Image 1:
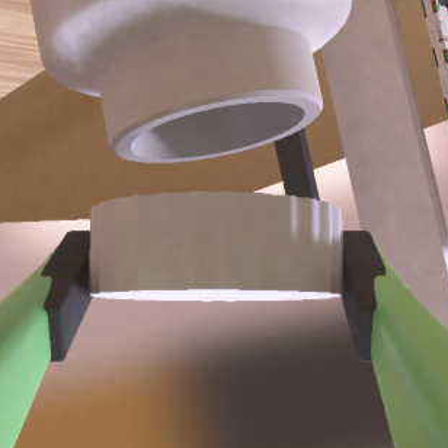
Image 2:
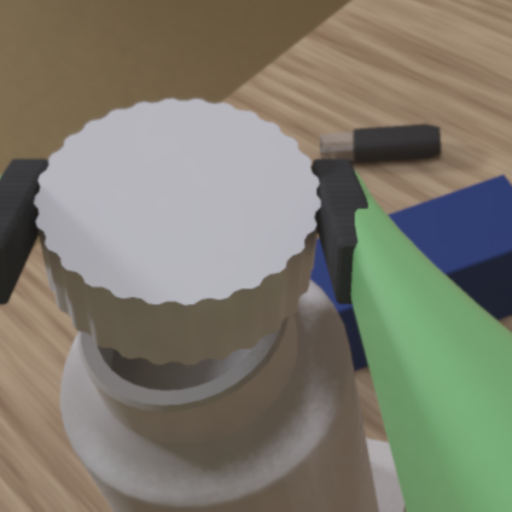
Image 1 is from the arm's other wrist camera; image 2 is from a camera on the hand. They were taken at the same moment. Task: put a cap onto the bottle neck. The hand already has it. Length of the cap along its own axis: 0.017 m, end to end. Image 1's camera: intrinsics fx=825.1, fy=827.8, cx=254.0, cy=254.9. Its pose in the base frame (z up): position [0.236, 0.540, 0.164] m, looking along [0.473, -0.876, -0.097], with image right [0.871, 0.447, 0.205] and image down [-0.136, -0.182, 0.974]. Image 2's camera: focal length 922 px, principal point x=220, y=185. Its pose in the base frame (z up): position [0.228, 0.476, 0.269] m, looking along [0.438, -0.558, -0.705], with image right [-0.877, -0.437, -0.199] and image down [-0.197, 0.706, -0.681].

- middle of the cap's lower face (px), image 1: x=217, y=212
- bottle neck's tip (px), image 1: x=218, y=132
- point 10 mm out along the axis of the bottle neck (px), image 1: x=228, y=180
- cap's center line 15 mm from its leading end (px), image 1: x=216, y=285
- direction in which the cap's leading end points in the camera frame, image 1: [0.00, -1.00, 0.09]
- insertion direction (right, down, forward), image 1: [-0.20, -0.97, 0.10]
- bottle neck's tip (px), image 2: x=180, y=312
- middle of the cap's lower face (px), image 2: x=180, y=252
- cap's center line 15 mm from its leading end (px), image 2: x=178, y=198
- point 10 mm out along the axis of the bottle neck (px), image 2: x=169, y=282
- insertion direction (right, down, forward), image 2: [0.20, 0.68, 0.71]
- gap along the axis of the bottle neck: 15.7 mm
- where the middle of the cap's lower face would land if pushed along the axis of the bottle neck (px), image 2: x=198, y=301
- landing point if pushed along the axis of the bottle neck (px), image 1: x=201, y=138
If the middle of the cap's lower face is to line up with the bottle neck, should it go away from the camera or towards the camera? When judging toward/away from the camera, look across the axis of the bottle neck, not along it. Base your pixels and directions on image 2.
towards
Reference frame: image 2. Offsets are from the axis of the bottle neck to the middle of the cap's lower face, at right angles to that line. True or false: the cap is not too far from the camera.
False
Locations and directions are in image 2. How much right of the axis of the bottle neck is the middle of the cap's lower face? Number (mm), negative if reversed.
4.1
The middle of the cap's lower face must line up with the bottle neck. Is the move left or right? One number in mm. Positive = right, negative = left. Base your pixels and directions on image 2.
-4.1
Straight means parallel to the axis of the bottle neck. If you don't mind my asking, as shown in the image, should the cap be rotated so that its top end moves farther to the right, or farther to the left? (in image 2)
Its top end should move 11° farther to the left.
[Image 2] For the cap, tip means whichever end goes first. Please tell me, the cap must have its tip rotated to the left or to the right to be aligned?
To the right.
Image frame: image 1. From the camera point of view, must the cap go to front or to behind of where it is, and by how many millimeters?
To front, 2.2 mm
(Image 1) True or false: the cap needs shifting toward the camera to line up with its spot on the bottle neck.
True
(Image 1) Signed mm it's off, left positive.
3.6 mm
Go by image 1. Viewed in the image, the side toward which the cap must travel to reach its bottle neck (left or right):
Right
